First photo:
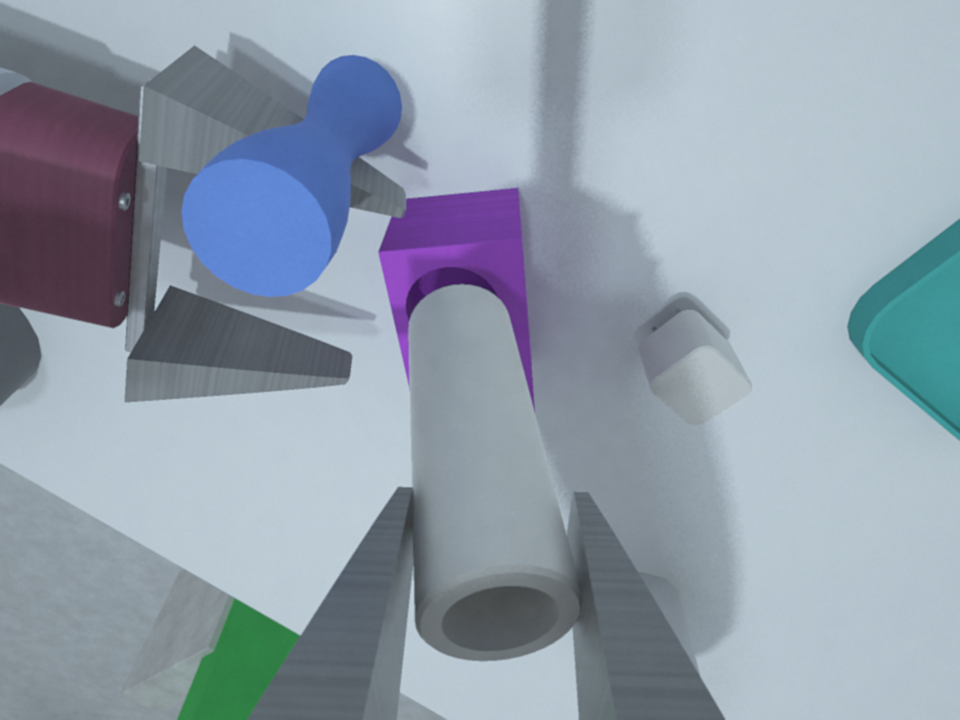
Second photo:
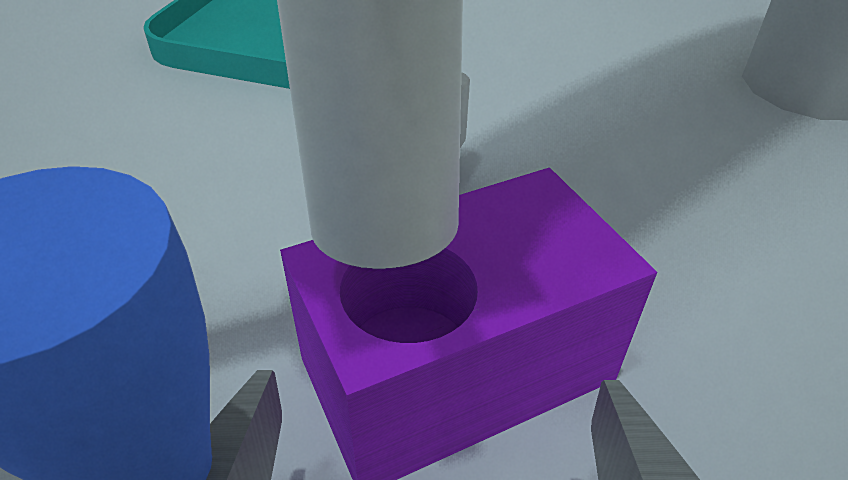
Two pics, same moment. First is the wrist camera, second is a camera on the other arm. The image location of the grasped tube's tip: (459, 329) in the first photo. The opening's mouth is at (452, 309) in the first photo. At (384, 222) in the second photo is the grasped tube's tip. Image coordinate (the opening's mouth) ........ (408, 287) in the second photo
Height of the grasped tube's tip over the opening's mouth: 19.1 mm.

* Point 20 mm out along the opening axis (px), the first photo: (448, 341)
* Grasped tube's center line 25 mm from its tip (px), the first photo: (466, 377)
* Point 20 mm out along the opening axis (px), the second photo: (408, 225)
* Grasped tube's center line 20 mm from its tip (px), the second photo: (379, 141)
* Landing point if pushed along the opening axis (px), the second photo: (387, 281)
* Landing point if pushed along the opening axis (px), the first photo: (462, 298)

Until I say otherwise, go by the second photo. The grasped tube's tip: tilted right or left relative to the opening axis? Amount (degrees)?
1.2° right

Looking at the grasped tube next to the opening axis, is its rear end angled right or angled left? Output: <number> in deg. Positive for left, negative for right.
1.2

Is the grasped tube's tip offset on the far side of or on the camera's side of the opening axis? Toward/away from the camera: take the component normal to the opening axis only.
Far side

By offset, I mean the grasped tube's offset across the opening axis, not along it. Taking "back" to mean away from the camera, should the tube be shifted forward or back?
forward

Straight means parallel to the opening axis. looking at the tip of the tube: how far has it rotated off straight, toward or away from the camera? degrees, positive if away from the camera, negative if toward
-7.7°
